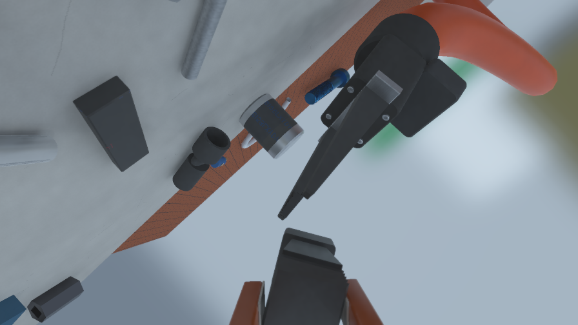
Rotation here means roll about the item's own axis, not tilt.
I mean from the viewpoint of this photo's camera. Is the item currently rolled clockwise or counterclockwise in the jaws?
Clockwise
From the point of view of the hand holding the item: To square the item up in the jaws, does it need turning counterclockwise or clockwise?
Counterclockwise
